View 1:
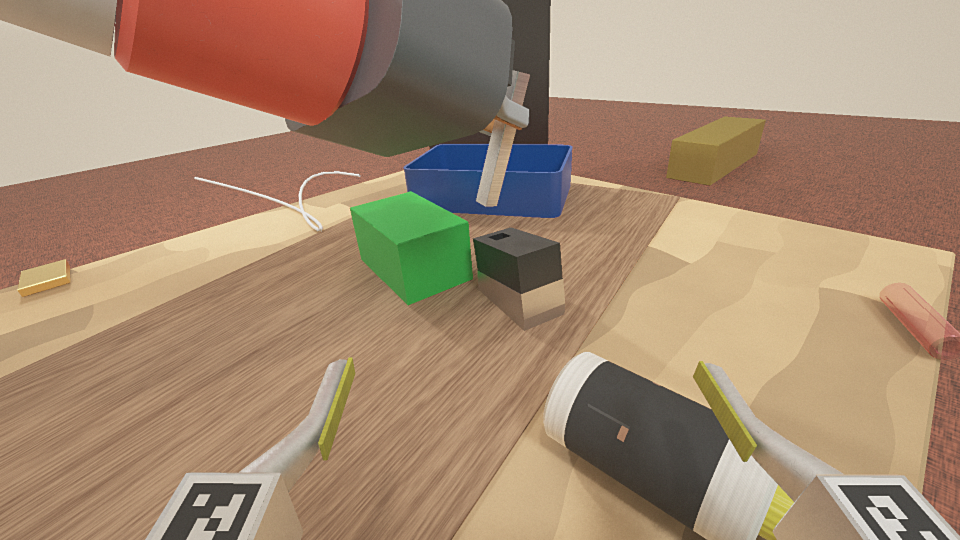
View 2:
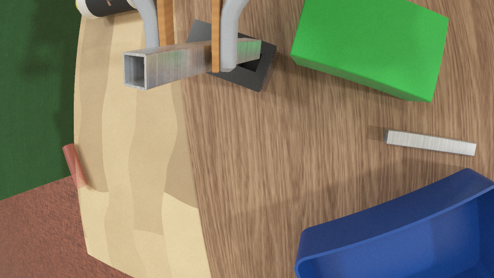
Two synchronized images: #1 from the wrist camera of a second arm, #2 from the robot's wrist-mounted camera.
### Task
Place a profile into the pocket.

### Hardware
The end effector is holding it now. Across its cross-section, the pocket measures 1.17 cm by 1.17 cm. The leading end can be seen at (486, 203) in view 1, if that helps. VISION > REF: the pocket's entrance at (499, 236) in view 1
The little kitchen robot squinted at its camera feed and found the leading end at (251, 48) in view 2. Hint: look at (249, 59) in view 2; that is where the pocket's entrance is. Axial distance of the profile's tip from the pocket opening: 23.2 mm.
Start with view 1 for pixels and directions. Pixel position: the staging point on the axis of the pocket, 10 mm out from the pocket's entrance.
(497, 221)

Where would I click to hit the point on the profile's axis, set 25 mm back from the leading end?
(495, 164)

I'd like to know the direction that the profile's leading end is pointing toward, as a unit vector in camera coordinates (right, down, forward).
[-0.22, 0.87, 0.43]

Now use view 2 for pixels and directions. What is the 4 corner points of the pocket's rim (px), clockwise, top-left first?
(244, 47), (262, 54), (255, 72), (237, 65)

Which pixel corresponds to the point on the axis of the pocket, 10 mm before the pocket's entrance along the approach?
(247, 58)

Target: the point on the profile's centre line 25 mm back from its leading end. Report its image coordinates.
(227, 51)

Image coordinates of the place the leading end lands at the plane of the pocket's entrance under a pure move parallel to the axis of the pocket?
(255, 52)

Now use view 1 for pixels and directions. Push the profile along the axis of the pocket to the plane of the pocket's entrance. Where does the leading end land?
(491, 238)

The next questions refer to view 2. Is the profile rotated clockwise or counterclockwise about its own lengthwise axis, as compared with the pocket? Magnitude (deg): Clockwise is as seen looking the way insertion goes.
11.4° counterclockwise

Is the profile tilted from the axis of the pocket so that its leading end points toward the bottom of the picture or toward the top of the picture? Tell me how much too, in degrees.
9.7° up

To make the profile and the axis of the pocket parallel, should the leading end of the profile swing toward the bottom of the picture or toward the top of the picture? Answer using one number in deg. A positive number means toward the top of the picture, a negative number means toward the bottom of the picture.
-9.7

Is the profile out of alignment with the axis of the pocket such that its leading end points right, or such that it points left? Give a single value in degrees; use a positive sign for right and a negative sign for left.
+19.0

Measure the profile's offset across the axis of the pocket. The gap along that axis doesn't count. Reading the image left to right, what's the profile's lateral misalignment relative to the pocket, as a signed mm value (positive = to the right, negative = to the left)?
+3.4 mm

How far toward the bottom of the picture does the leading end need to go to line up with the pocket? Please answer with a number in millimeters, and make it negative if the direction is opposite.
+4.4

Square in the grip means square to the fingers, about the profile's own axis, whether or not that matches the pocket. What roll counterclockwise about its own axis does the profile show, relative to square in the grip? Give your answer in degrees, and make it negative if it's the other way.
-2.8
